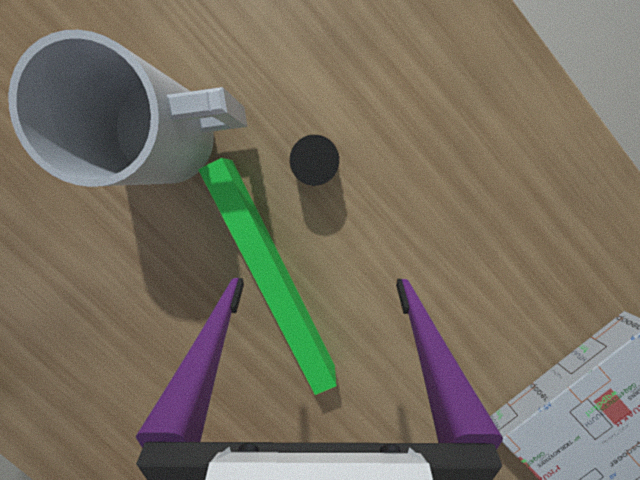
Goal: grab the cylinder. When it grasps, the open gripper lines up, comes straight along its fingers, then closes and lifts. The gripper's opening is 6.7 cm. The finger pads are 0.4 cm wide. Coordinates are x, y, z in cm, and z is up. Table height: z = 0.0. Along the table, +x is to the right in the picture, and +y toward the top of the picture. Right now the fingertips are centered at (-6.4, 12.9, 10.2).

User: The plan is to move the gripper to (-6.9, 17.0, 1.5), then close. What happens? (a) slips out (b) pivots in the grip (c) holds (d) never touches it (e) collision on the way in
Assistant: a
